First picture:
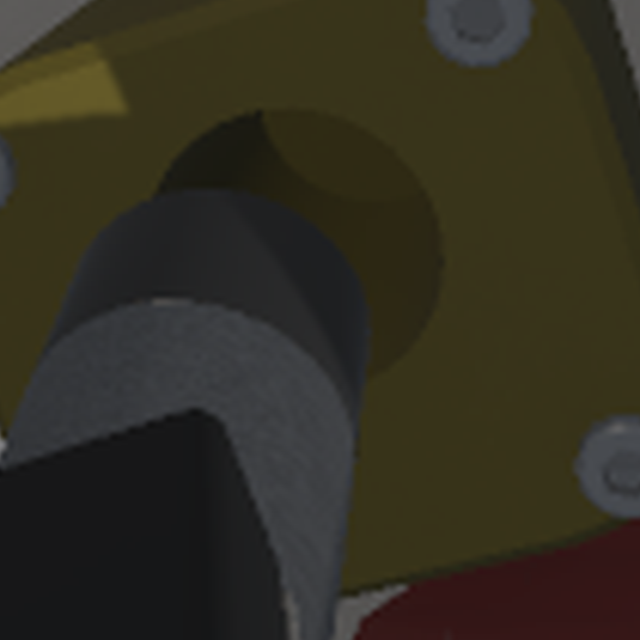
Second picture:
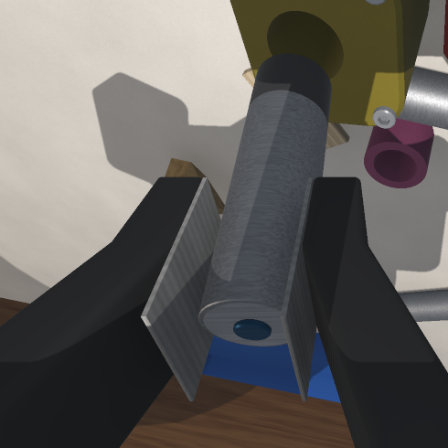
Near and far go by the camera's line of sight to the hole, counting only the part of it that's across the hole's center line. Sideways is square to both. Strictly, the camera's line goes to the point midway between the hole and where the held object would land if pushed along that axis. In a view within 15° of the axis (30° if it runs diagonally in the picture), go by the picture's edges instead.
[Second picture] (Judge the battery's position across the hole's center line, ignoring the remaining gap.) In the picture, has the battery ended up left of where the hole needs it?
No
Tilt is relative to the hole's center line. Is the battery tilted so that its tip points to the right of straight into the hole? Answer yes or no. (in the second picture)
no
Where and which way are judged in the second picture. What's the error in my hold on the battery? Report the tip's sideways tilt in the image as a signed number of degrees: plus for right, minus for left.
-9°
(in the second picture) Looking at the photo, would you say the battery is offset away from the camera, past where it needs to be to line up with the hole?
Yes
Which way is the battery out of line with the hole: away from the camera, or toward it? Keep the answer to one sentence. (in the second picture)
It is out of line away from the camera.
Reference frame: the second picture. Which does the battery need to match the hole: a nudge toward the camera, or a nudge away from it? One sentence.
It needs a nudge toward the camera.
